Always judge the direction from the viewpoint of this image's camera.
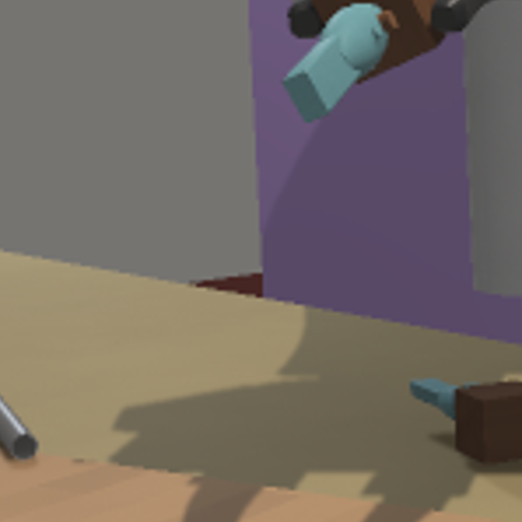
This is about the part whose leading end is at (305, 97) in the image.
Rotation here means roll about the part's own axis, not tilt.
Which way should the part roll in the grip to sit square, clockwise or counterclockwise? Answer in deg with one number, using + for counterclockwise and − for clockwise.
-23
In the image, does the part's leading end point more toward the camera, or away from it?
Toward
